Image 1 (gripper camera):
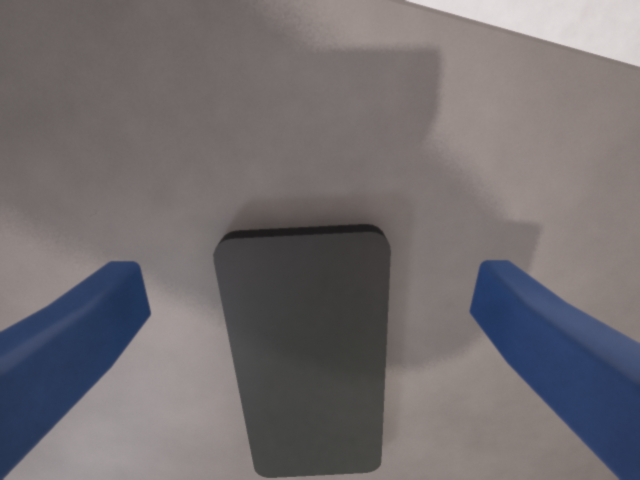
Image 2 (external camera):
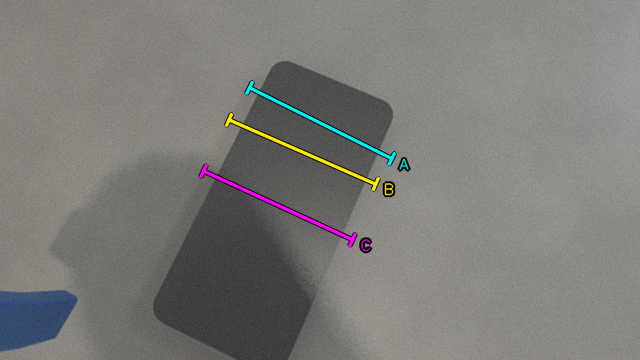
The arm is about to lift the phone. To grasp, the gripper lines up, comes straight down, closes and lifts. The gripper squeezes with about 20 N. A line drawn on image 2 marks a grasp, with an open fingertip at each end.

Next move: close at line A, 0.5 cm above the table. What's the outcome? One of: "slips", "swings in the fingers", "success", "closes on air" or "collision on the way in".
success
